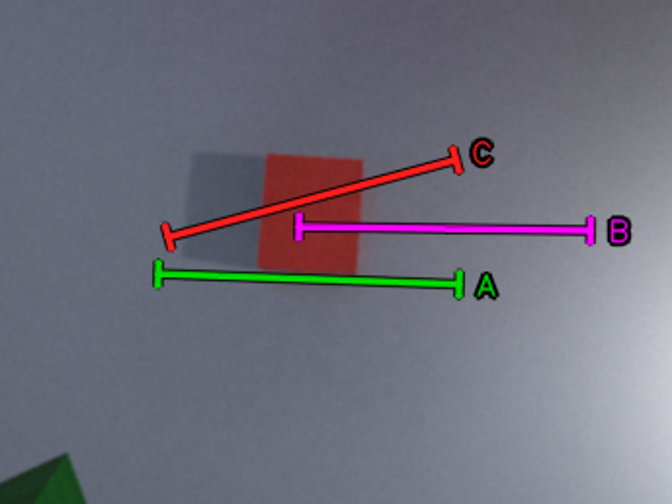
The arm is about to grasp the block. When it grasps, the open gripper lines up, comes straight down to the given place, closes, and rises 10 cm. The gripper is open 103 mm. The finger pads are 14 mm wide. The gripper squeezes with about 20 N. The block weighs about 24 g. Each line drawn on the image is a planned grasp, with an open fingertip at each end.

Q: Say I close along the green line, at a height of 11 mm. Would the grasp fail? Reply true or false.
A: false
